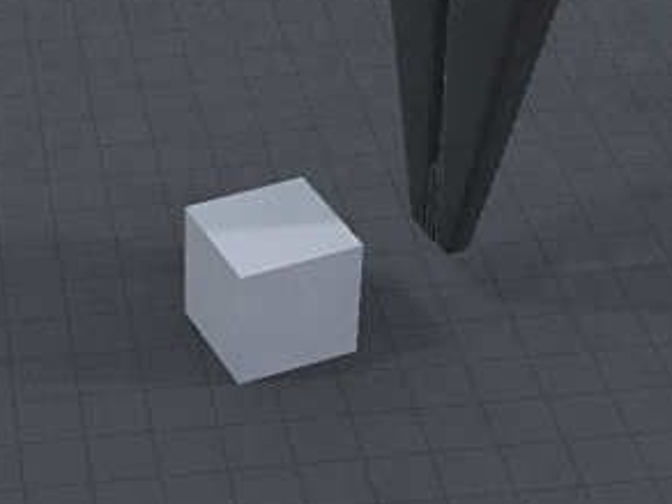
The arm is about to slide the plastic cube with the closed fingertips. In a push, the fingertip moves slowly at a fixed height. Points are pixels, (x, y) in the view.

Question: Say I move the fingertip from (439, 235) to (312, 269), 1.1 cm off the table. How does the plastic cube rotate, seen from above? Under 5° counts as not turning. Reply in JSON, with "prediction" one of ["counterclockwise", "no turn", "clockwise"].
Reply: {"prediction": "no turn"}
